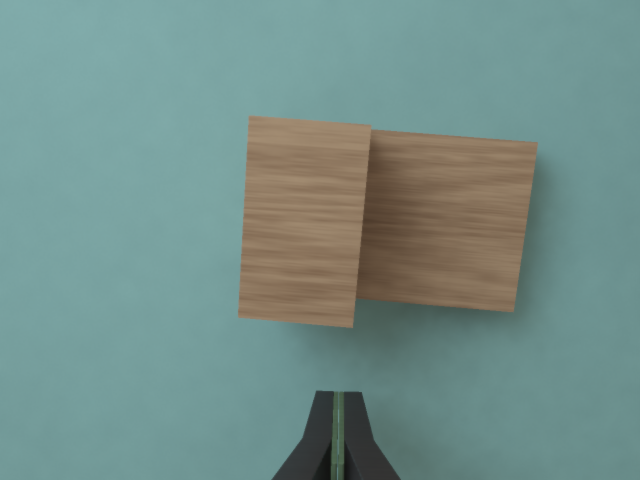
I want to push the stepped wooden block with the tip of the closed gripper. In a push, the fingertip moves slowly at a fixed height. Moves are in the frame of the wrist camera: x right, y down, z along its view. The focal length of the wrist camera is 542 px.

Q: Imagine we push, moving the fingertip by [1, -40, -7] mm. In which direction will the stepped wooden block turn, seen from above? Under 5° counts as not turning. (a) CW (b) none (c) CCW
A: b
